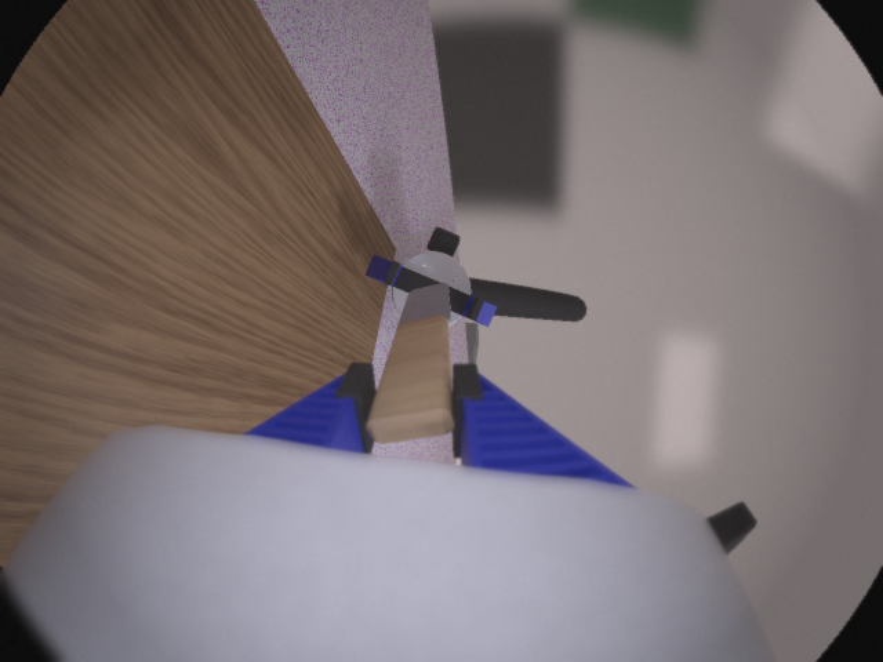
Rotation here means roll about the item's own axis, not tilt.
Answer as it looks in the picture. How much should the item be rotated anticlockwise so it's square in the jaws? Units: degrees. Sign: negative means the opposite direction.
-13

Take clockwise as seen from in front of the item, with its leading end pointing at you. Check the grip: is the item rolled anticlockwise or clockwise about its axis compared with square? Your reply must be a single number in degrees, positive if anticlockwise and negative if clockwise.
-13
